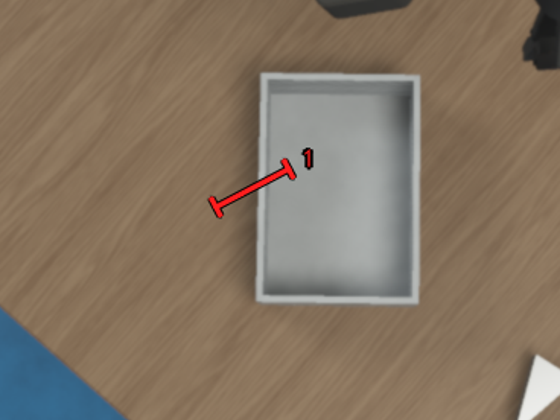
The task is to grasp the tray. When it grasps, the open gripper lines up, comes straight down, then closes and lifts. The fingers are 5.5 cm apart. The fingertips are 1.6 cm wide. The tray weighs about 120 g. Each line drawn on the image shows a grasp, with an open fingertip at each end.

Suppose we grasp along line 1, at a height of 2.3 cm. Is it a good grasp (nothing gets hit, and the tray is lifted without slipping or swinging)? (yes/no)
yes
